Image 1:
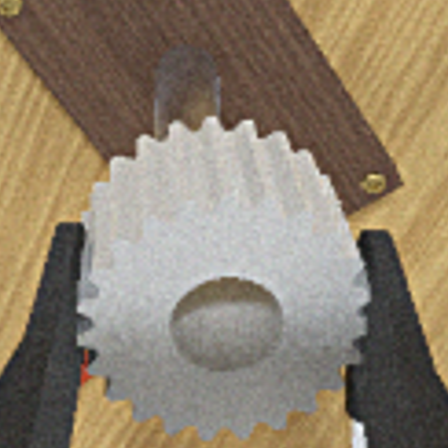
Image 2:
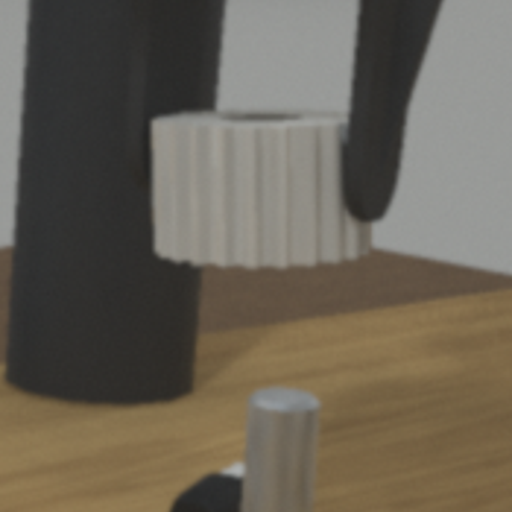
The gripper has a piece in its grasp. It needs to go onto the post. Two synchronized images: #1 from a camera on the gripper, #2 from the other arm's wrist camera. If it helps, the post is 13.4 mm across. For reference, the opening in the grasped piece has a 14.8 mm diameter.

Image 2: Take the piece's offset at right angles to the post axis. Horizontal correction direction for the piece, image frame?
right
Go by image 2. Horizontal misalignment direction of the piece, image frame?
left
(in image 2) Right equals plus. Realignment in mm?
5.5 mm
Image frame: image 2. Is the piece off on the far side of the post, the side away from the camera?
No
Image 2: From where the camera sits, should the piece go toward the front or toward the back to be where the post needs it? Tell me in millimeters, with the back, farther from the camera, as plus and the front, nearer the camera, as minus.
+6.9 mm
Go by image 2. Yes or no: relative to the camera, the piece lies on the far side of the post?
No
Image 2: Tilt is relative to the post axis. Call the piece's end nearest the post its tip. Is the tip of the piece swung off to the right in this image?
Yes.
